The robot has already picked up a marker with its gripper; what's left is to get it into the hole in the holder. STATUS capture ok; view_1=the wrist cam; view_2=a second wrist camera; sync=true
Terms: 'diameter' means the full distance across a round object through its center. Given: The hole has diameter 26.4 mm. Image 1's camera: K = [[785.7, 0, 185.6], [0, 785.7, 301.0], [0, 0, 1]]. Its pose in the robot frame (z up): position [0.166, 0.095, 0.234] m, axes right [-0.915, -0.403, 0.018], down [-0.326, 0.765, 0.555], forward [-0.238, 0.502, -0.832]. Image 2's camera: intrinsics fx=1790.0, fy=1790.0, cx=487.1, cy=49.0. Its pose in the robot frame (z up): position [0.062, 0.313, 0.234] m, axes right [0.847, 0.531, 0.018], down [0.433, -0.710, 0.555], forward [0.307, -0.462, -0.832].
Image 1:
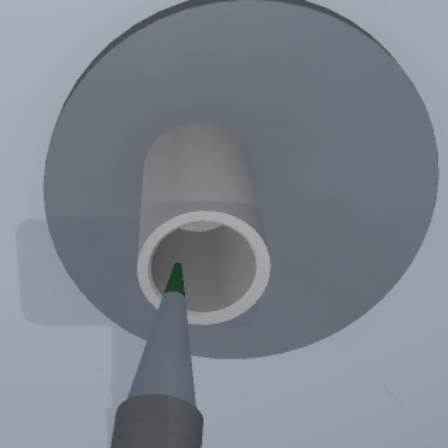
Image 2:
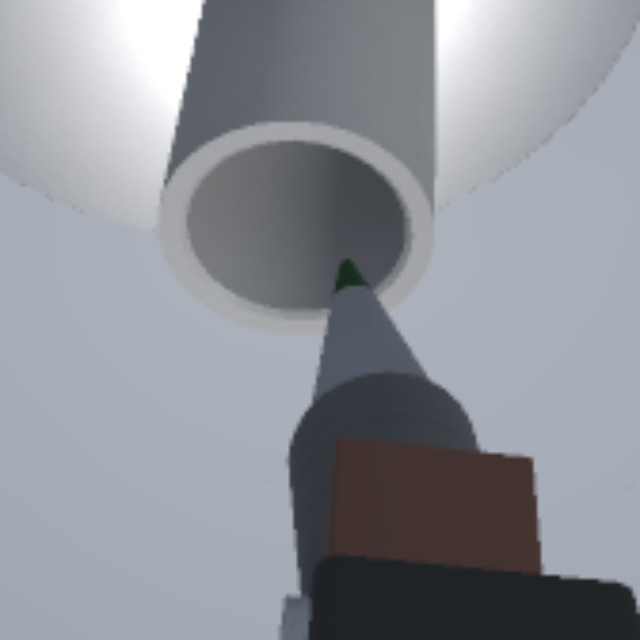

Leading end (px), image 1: [177, 265]
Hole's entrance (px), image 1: [203, 270]
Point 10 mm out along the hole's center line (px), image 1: [205, 292]
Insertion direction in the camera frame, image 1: [-0.02, -0.55, 0.83]
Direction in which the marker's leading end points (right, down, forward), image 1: [0.08, -0.76, 0.64]
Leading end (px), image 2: [347, 266]
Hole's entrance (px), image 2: [296, 233]
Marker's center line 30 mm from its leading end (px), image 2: [370, 387]
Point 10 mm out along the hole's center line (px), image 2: [290, 288]
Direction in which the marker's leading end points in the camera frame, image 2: [-0.15, -0.31, 0.94]
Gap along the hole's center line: 1.9 mm
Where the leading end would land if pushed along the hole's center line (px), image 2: [347, 256]
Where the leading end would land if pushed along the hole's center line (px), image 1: [177, 261]

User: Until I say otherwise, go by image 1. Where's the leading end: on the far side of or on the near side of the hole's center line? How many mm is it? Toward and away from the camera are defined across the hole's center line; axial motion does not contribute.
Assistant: Near side, 3.1 mm

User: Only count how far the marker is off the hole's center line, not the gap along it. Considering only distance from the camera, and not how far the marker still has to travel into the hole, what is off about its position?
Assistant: It is too close to the camera

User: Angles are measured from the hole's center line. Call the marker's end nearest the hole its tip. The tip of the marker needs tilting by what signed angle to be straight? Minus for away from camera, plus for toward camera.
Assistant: -16°

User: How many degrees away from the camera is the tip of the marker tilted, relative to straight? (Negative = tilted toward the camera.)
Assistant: -16°

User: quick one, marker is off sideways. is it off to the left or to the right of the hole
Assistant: to the left

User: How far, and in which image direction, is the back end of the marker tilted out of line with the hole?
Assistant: 6° to the left

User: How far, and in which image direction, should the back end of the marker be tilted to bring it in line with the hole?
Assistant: 6° to the right

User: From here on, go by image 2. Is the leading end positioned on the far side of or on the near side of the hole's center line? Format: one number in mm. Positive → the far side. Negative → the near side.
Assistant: 2.9

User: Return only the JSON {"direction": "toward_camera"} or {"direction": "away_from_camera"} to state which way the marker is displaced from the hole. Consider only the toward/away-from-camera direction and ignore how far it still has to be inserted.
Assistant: {"direction": "away_from_camera"}
